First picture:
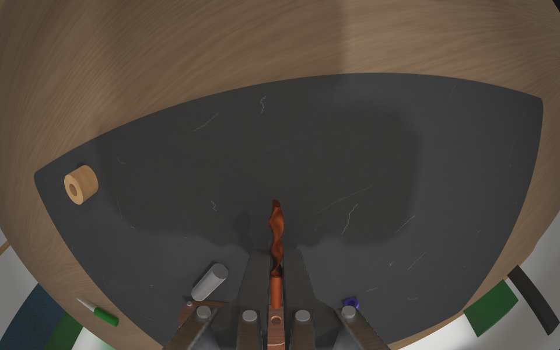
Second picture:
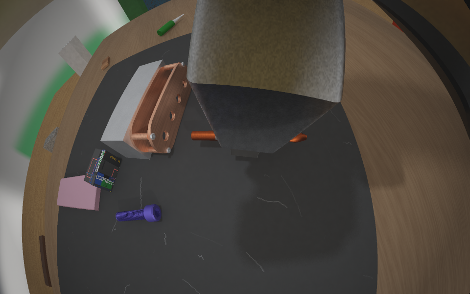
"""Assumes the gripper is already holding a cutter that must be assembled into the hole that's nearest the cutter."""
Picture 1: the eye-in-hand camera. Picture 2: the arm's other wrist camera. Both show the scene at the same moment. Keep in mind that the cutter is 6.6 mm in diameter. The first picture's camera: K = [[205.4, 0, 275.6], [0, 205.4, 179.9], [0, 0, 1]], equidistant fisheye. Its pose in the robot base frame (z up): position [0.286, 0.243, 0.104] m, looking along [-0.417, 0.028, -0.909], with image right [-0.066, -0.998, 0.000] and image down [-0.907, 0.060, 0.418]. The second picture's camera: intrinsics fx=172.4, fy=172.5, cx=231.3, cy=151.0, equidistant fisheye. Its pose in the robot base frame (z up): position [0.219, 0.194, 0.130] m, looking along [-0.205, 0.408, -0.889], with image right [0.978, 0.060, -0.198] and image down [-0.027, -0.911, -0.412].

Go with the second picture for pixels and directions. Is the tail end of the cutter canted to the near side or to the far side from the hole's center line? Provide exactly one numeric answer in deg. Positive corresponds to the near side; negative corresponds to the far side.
0
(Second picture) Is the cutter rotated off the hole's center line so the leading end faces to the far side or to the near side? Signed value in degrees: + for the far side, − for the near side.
0
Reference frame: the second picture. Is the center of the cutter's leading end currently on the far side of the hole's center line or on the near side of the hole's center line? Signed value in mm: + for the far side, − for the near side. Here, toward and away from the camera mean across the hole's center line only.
0.0
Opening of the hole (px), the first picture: (276, 320)
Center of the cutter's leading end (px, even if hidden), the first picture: (276, 305)
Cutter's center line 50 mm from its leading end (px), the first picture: (276, 250)
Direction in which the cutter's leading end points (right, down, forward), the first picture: [0.00, 0.91, 0.42]
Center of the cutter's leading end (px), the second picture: (192, 135)
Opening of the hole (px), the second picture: (165, 135)
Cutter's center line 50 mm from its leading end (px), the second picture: (265, 136)
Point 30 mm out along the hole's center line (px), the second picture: (201, 135)
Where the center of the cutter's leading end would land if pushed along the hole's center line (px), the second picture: (165, 135)
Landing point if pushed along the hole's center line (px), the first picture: (276, 320)
